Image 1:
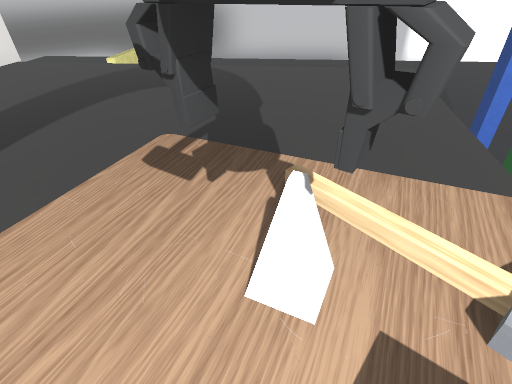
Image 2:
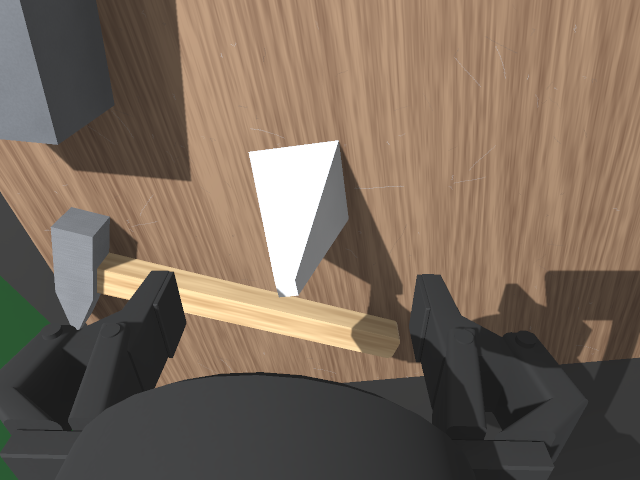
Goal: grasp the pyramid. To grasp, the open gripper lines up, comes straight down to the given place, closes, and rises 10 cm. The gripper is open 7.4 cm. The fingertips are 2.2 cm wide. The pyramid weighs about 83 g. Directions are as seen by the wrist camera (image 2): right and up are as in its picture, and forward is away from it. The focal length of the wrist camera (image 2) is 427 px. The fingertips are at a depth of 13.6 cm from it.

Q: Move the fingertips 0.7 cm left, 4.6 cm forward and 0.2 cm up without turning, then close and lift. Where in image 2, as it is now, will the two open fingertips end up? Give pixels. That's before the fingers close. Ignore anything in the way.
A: (199, 279) and (372, 281)

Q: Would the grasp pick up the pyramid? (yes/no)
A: yes

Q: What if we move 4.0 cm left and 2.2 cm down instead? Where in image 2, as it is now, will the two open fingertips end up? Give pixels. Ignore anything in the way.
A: (56, 367) and (286, 371)
